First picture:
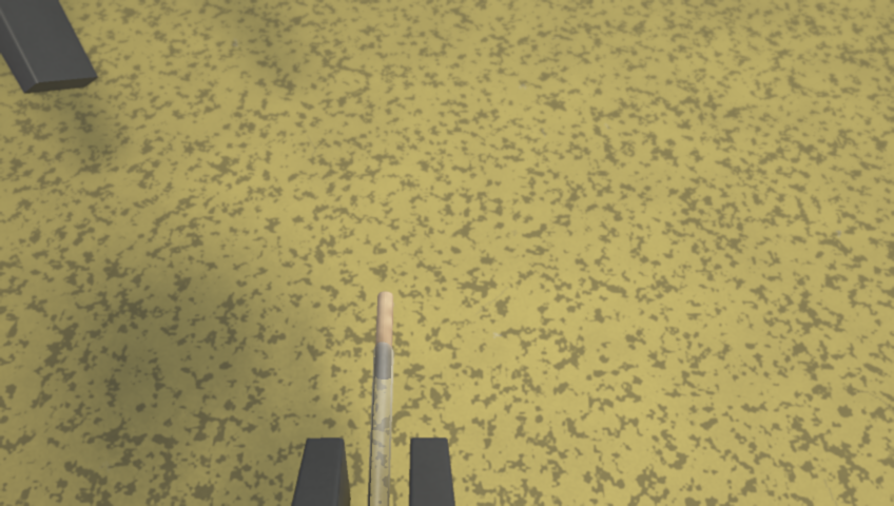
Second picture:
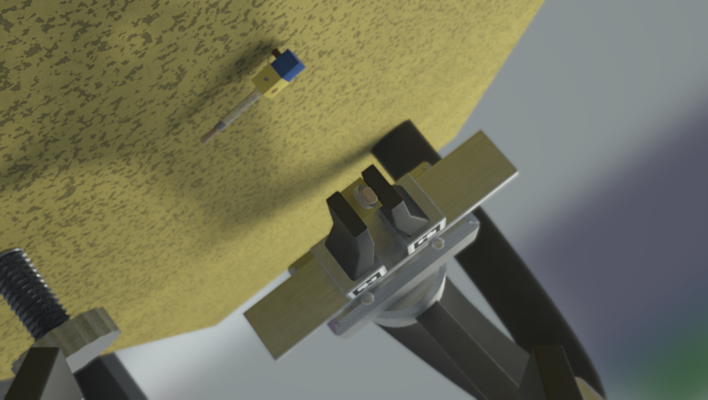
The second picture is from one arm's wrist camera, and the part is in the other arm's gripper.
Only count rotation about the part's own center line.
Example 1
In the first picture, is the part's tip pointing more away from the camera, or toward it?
away
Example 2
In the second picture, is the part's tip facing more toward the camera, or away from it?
toward
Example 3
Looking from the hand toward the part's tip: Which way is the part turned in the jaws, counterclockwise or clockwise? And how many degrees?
0°
